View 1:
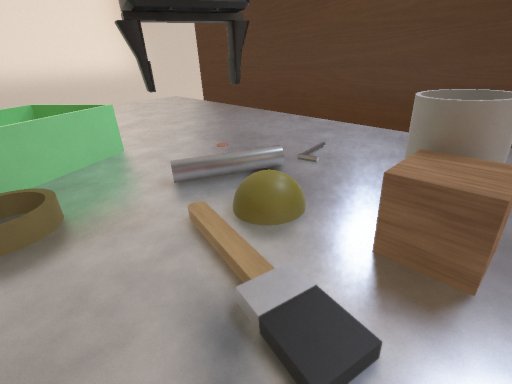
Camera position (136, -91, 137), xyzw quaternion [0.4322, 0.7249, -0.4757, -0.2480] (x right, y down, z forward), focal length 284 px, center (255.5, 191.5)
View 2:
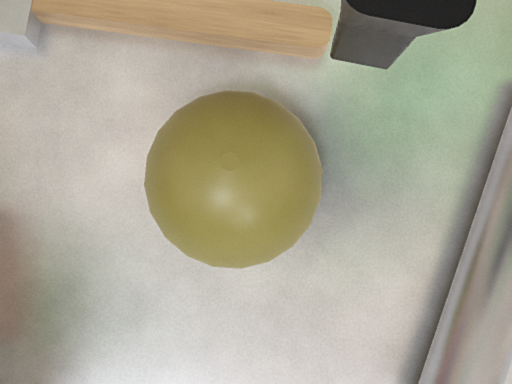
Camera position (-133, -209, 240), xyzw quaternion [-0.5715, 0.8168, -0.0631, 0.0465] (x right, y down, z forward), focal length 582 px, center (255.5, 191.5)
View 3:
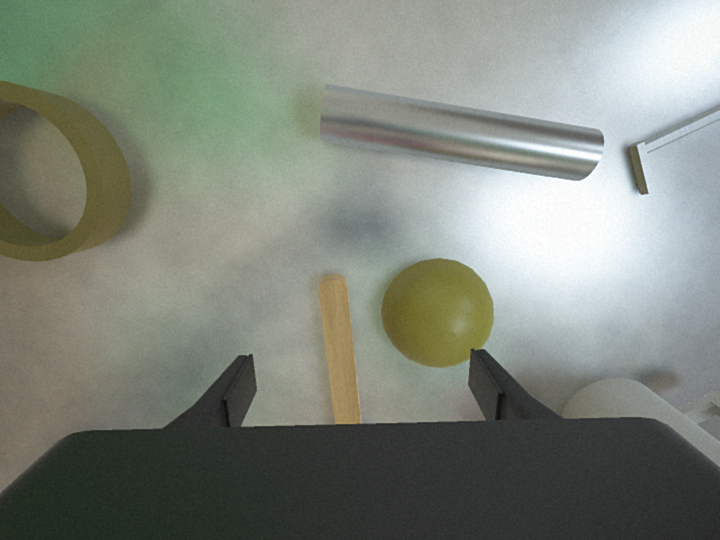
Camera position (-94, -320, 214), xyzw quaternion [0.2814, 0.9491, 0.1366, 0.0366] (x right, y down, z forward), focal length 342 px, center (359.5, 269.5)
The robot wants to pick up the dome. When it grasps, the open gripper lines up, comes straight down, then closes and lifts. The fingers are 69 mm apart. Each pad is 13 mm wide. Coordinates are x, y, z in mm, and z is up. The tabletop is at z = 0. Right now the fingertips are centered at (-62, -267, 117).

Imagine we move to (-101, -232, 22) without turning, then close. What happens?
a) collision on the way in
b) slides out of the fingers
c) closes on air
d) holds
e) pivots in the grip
b

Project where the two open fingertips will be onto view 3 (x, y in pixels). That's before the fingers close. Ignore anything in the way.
(389, 294) and (504, 291)

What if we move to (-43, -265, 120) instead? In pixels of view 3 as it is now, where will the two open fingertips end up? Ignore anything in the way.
(212, 411) and (424, 405)

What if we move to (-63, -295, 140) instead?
(159, 339) and (450, 332)
